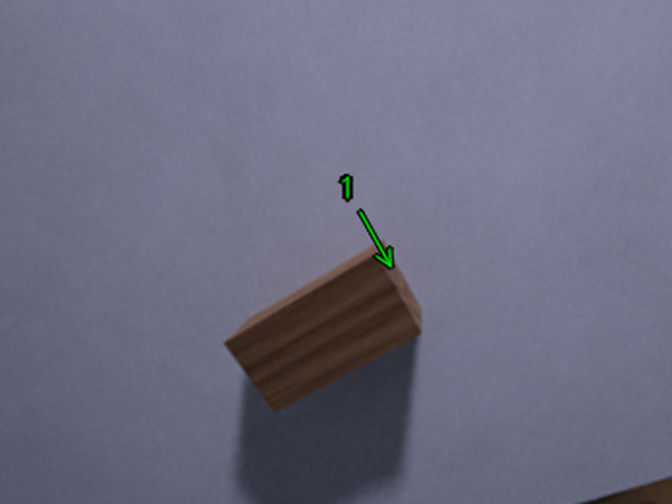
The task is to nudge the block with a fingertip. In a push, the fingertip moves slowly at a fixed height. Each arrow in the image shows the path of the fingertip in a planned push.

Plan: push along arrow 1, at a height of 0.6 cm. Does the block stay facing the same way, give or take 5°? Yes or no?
No
